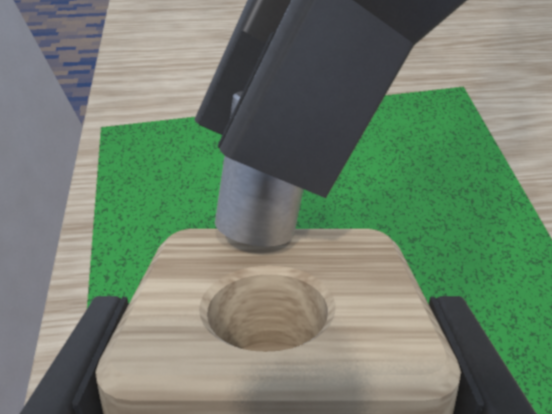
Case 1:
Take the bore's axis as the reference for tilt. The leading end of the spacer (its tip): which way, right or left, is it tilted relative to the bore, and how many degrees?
Left, 11°
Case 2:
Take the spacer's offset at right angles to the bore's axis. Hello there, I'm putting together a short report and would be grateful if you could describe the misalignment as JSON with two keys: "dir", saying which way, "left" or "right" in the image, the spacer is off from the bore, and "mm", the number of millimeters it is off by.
{"dir": "left", "mm": 2.0}
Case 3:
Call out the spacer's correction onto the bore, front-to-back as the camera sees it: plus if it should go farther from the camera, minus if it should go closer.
-19.7 mm
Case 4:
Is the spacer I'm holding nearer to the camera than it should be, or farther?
It's farther than it should be.
